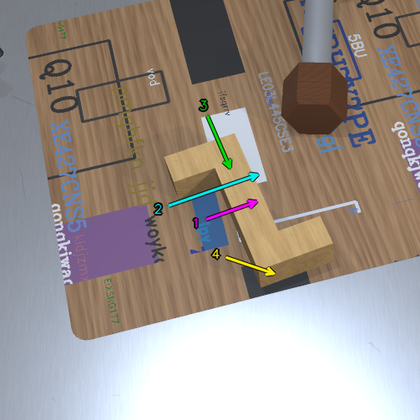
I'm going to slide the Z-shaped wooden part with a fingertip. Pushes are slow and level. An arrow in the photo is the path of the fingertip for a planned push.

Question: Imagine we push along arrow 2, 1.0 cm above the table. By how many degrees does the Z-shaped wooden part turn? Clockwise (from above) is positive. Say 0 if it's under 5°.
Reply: 34
